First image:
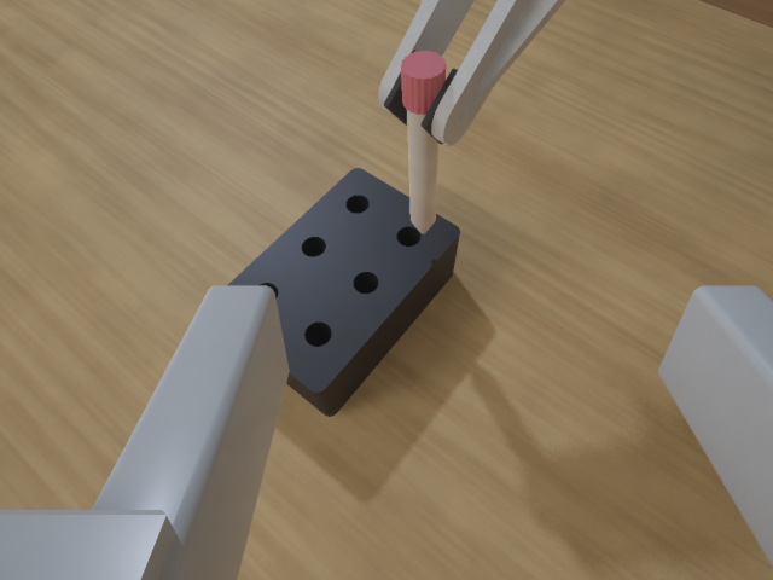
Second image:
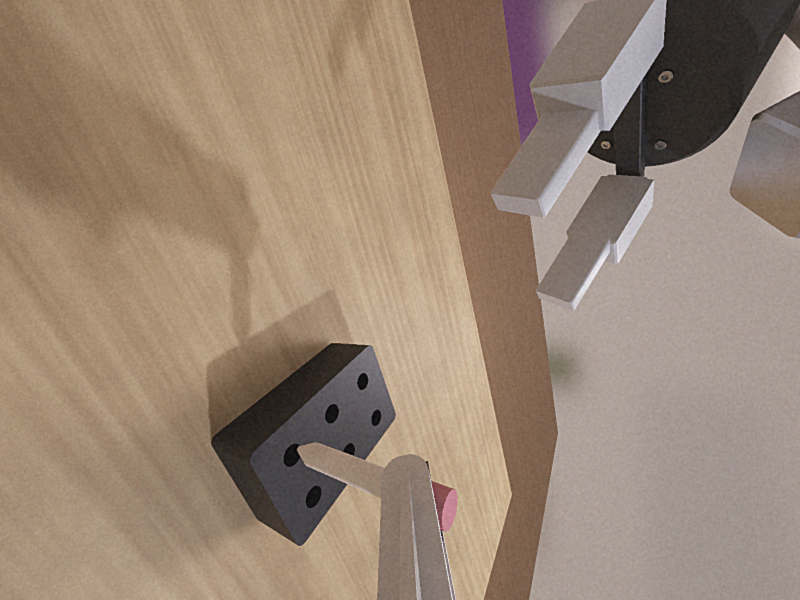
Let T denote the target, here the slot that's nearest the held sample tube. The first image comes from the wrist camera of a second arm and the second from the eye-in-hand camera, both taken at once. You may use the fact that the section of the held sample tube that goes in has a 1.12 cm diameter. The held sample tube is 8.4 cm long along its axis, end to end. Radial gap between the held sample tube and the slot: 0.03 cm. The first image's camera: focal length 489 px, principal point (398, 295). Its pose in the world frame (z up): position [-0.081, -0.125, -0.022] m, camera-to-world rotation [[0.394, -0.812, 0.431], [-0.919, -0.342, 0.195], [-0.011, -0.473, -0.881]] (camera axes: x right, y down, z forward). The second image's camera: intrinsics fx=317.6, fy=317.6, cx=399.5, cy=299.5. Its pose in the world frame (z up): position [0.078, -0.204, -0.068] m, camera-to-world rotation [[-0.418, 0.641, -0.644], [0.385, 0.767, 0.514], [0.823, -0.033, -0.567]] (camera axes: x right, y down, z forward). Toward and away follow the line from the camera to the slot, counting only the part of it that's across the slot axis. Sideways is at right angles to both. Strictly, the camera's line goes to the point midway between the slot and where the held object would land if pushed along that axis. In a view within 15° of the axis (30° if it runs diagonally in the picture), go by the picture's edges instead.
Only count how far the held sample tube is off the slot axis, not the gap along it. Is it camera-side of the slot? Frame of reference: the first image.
Yes.
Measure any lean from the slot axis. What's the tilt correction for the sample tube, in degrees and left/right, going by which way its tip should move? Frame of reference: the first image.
2° left
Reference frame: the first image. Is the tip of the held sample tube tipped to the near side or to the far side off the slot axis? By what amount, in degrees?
1° to the near side
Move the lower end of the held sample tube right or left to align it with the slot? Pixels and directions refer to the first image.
left
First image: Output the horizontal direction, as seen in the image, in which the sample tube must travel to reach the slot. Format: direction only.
left
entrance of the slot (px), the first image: (408, 236)
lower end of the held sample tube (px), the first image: (423, 231)
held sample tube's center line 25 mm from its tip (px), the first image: (423, 194)
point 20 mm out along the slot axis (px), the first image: (409, 210)
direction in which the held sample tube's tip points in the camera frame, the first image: [0.04, 0.50, 0.87]
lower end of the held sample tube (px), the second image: (299, 448)
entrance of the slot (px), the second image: (292, 455)
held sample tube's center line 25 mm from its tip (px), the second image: (334, 463)
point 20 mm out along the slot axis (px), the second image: (317, 464)
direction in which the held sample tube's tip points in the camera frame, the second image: [-0.83, -0.01, 0.55]
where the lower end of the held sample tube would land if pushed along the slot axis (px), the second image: (286, 444)
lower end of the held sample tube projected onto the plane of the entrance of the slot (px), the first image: (422, 244)
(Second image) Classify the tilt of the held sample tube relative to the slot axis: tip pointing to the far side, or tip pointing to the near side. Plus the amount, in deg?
2° to the near side
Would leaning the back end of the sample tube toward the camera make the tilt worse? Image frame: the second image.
No
